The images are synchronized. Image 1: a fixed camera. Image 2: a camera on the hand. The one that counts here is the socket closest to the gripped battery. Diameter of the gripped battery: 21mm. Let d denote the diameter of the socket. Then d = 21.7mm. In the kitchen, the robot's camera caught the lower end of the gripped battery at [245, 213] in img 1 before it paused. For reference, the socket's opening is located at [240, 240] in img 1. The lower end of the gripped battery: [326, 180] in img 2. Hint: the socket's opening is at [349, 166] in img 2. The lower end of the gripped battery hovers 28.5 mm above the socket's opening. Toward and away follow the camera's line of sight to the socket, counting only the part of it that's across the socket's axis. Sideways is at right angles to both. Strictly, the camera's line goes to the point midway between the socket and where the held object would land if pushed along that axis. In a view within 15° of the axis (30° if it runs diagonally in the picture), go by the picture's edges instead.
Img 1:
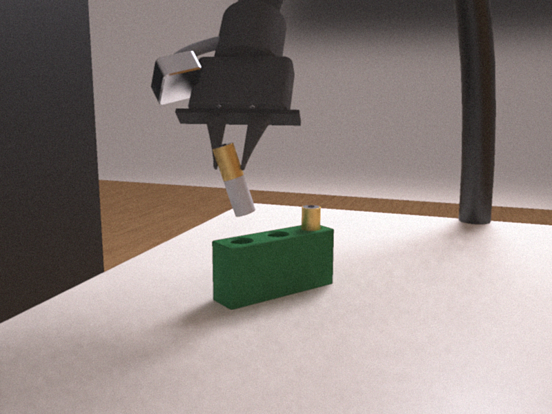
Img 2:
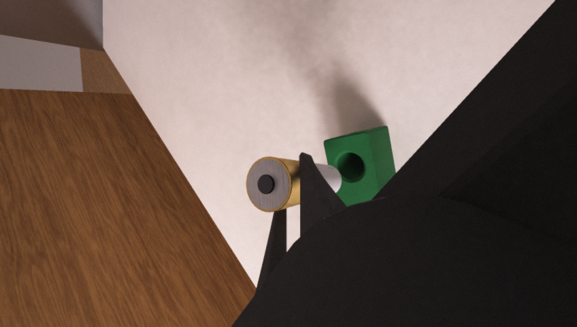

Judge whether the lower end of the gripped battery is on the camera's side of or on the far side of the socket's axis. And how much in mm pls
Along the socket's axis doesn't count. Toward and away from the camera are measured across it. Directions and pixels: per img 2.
far side, 6.1 mm

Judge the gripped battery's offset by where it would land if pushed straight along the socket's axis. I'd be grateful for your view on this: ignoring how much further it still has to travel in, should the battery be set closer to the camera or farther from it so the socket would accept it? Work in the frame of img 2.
closer

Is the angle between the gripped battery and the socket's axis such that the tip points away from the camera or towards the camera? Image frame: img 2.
away

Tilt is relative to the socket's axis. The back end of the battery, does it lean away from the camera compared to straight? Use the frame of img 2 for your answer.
No

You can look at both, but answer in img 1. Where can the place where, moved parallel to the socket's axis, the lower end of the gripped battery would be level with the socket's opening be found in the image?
[245, 241]

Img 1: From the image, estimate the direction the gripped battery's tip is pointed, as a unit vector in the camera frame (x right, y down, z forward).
[0.30, 0.93, 0.18]

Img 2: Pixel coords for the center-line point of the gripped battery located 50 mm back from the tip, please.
[291, 182]

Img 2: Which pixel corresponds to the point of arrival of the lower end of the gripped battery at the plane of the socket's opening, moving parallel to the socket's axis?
[343, 170]

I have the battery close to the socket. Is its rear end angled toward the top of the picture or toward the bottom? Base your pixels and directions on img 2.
Top

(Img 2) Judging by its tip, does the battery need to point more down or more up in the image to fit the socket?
up

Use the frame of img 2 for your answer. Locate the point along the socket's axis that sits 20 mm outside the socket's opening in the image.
[338, 173]

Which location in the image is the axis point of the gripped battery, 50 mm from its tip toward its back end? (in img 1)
[229, 165]

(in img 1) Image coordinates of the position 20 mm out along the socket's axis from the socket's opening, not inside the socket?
[240, 221]
